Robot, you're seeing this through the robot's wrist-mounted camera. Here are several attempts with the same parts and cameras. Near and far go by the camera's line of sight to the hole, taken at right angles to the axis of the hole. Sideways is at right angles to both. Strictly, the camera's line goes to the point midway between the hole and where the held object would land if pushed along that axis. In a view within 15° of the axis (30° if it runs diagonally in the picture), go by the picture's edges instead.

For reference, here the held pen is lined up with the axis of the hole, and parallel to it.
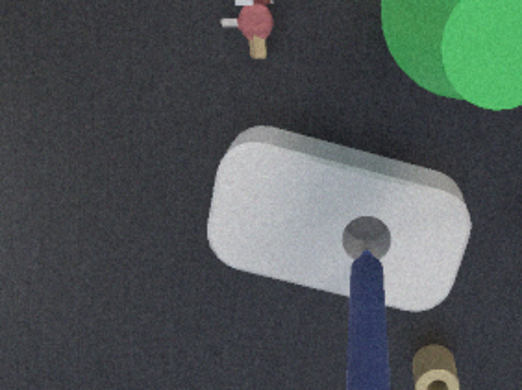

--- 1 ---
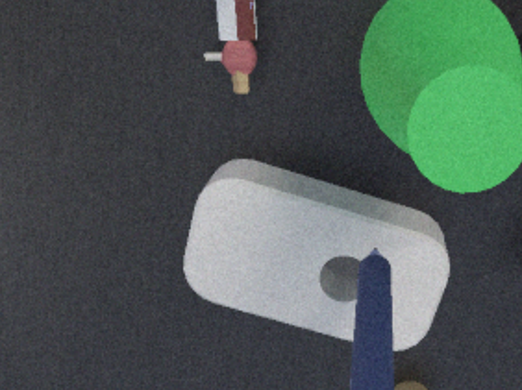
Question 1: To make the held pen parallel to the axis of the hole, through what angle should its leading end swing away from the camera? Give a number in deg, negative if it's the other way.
0

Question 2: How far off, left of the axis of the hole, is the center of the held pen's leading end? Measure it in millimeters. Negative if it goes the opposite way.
-9.2

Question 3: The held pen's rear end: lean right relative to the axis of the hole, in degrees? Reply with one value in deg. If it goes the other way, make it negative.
-1

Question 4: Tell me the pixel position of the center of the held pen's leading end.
(375, 249)

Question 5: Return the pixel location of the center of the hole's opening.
(344, 279)

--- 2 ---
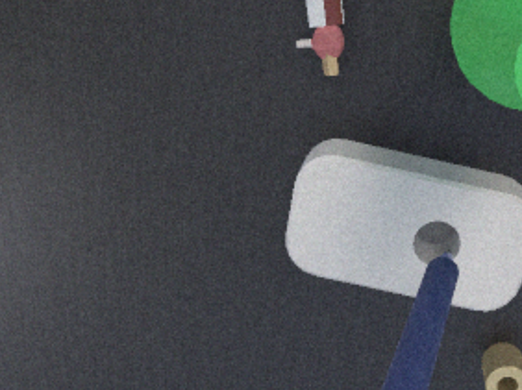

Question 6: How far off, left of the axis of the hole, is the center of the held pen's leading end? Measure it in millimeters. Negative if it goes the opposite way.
-3.6

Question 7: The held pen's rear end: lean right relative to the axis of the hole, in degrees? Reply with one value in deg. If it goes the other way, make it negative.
-8

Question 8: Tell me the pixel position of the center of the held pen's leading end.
(449, 251)

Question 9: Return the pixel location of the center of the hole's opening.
(436, 243)

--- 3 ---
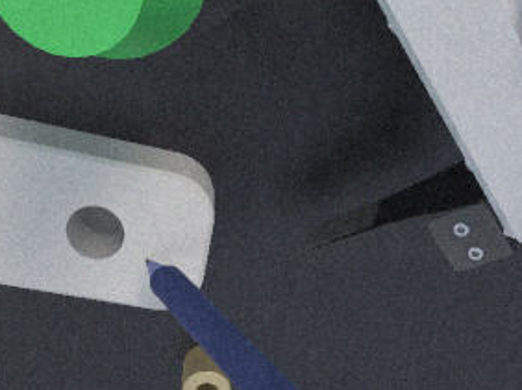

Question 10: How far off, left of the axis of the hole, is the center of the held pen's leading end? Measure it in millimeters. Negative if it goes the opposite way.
-15.1

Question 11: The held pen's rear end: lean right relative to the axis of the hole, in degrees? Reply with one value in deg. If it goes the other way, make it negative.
20

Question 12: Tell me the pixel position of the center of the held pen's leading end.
(146, 260)

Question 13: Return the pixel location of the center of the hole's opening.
(95, 233)

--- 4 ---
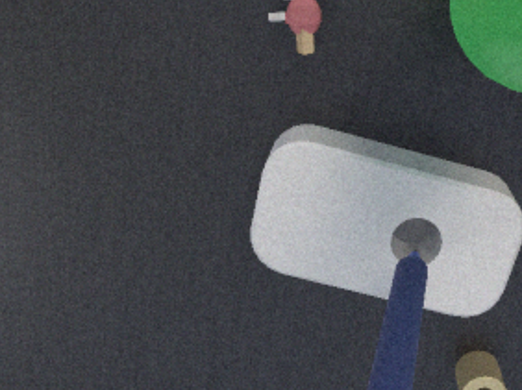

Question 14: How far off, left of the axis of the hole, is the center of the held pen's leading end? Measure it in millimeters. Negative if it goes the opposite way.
0.7

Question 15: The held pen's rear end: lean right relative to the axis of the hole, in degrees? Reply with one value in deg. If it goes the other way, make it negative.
-7

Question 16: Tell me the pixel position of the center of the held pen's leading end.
(415, 250)

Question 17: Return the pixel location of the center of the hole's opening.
(416, 242)

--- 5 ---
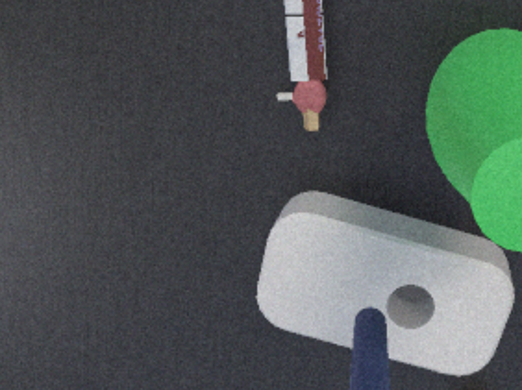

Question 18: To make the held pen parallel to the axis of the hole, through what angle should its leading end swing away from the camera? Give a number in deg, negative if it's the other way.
-10

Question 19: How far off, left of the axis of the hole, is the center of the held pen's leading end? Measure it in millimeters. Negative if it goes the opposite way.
12.5

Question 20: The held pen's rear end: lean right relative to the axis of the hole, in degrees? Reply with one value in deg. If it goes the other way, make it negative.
3

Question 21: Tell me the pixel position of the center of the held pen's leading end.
(370, 307)

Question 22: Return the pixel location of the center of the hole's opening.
(410, 307)

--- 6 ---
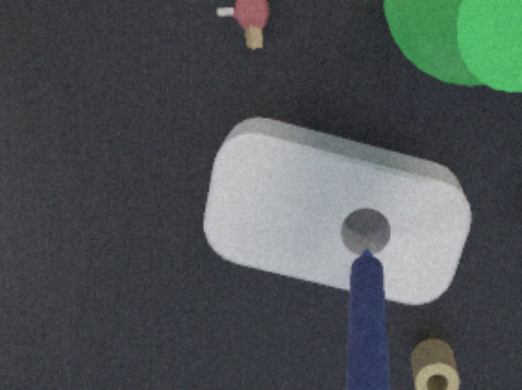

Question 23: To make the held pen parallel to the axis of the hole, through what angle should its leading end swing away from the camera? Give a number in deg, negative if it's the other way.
0

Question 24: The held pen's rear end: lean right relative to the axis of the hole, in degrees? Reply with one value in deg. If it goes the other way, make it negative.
-1

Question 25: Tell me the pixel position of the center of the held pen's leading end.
(366, 249)

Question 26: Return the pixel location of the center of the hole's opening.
(365, 232)

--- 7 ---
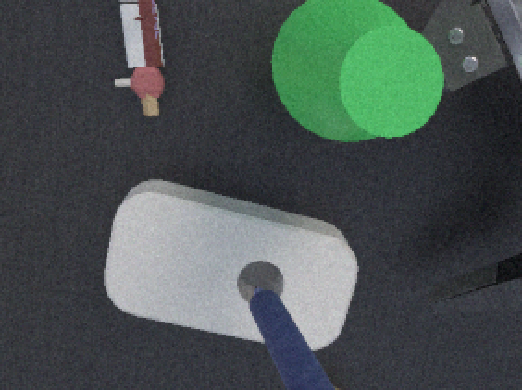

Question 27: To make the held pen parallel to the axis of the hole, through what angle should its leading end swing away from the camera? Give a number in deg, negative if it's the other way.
1

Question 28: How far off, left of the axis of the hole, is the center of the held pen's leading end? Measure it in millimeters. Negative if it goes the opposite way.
1.6

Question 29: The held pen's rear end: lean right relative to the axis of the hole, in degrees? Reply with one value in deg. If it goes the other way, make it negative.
7

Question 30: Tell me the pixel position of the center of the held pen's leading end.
(256, 288)

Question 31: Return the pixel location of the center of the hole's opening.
(260, 283)
